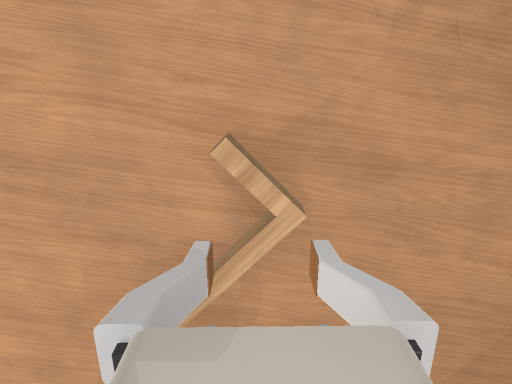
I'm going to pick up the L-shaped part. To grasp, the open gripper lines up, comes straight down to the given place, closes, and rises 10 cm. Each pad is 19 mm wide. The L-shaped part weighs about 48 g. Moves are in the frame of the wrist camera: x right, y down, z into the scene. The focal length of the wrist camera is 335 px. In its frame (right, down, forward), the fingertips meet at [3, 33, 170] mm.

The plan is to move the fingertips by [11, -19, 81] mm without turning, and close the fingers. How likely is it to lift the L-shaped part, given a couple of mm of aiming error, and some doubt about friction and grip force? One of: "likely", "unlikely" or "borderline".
likely

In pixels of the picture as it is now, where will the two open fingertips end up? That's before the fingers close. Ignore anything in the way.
[242, 210] and [307, 210]

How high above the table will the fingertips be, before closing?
13 mm
